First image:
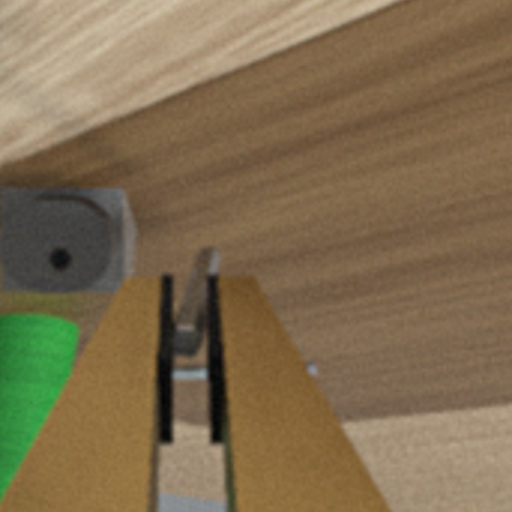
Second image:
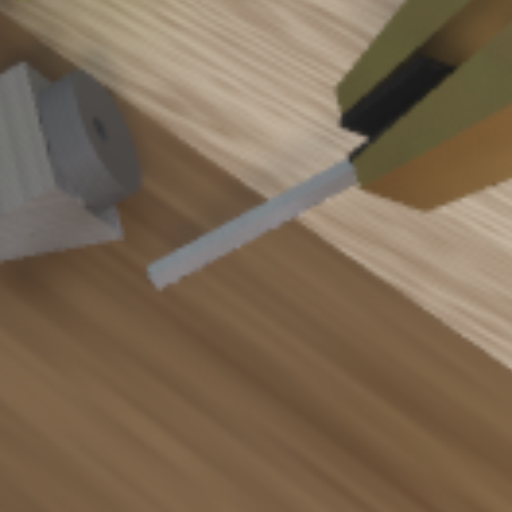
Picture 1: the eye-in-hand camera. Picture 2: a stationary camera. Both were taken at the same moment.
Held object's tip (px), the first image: (208, 256)
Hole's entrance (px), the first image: (60, 259)
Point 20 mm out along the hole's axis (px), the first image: (36, 281)
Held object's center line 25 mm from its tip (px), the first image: (201, 283)
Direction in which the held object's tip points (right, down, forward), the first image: [0.08, 0.01, 1.00]
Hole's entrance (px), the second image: (100, 129)
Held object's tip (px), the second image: (153, 278)
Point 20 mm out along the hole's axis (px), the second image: (194, 76)
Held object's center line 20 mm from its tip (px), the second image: (252, 224)
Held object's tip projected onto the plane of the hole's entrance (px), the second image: (145, 282)
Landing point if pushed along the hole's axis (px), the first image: (209, 254)
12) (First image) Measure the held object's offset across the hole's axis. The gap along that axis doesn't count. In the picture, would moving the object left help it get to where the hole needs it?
Yes
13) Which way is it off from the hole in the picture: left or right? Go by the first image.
Right
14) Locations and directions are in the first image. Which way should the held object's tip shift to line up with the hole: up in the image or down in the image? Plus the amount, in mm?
Down, 1.6 mm
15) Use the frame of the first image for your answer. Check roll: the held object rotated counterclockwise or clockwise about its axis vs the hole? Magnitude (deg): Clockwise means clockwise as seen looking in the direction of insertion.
Unclear from this view: somewhere between 16 degrees clockwise and 16 degrees counterclockwise. A closer look or another angle would help.
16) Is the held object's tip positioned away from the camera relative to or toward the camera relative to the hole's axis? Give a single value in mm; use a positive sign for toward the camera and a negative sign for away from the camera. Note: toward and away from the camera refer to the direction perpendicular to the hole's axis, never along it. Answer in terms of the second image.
+18.1
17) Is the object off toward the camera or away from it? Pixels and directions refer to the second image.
toward
